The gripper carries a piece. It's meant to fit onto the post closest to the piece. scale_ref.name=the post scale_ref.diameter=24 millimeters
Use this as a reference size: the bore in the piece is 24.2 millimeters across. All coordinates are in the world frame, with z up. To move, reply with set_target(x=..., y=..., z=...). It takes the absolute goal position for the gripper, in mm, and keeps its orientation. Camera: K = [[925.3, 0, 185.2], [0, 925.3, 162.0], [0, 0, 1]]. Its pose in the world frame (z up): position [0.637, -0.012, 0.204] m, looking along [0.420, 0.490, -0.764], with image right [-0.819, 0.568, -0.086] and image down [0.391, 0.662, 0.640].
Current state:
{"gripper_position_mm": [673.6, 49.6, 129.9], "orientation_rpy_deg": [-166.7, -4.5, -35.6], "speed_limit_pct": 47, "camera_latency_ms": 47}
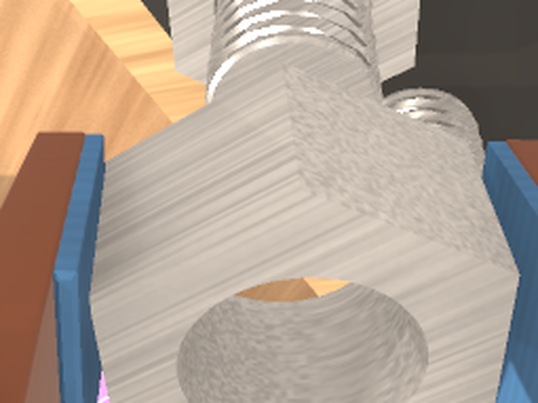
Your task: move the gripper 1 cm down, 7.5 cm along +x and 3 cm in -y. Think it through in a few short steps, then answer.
Now at [673.6, 49.6, 129.9]
Move by [75.0, -30.0, -10.0]
x: 673.6 + 75.0 = 748.6
y: 49.6 - 30.0 = 19.6
z: 129.9 - 10.0 = 119.9
Final answer: set_target(x=748.6, y=19.6, z=119.9)

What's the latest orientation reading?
[-166.7, -4.5, -35.6]
